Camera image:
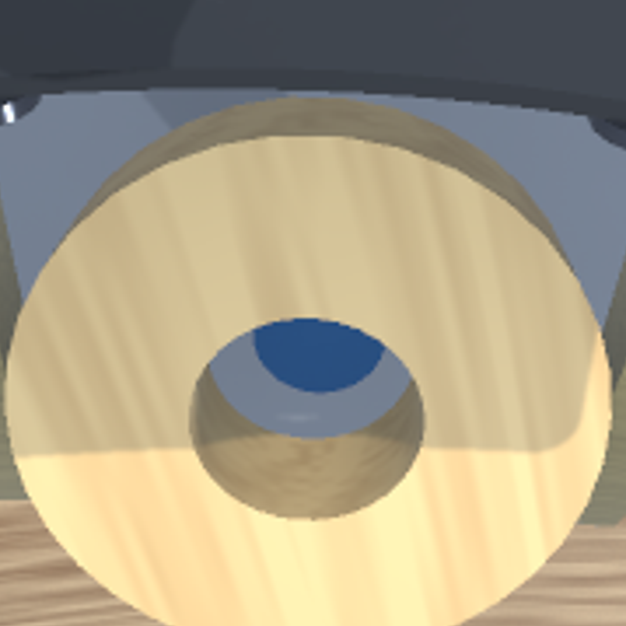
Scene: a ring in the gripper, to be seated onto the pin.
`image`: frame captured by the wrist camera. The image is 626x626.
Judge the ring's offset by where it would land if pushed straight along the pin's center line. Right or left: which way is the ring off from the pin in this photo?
It's off to the left.
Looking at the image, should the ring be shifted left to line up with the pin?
No
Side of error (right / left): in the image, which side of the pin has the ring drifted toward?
Left
